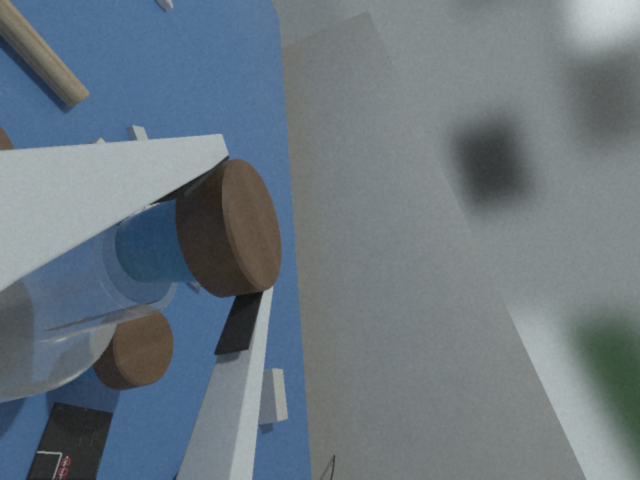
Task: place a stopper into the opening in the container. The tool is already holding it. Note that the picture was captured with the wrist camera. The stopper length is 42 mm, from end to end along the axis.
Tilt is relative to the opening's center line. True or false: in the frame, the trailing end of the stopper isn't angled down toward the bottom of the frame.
False

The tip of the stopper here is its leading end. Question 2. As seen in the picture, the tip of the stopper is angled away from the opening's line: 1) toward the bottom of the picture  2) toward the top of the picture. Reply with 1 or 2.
2

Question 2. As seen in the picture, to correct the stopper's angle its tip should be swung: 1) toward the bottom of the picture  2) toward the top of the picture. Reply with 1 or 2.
1

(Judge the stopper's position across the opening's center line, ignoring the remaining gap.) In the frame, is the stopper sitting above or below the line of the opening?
Above

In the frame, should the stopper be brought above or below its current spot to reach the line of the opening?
Below
